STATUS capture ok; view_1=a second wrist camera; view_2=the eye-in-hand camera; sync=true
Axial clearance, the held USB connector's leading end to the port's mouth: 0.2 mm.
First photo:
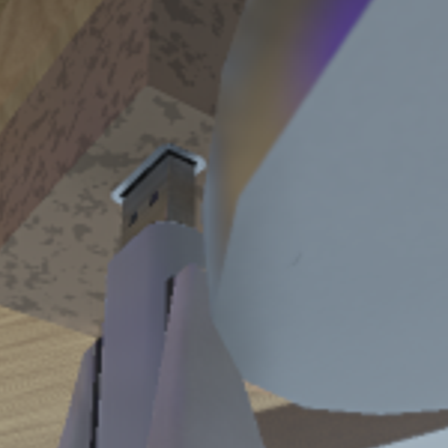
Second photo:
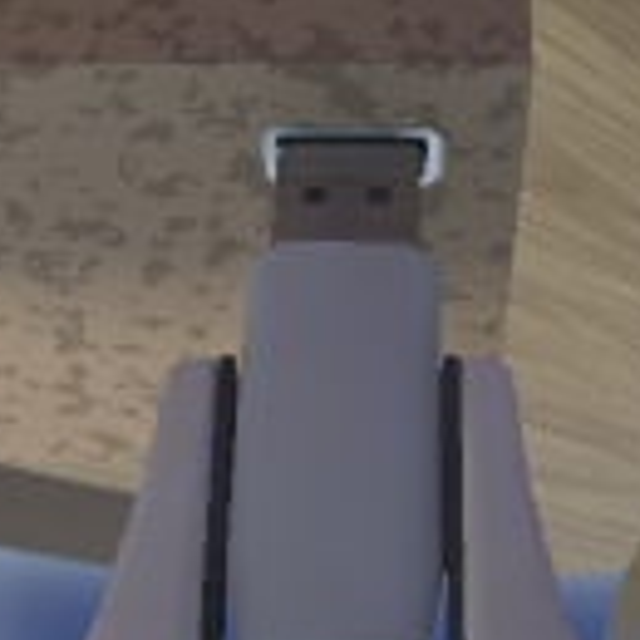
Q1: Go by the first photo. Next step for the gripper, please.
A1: It's lined up and straight, so guide it straight in.
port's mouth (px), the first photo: [157, 180]
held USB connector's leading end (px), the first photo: [158, 182]
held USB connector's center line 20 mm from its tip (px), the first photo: [154, 303]
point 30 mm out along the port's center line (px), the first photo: [151, 371]
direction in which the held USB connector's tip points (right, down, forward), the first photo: [0.01, -0.84, 0.54]
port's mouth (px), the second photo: [352, 156]
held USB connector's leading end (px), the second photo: [349, 159]
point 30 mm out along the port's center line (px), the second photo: [338, 466]
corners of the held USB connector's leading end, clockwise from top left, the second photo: [277, 142], [420, 143], [419, 177], [280, 176]
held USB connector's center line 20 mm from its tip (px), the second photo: [341, 357]
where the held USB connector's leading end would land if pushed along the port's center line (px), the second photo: [349, 158]
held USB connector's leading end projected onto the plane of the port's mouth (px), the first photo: [158, 181]
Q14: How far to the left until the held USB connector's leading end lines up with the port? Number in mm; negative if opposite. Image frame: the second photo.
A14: -0.2
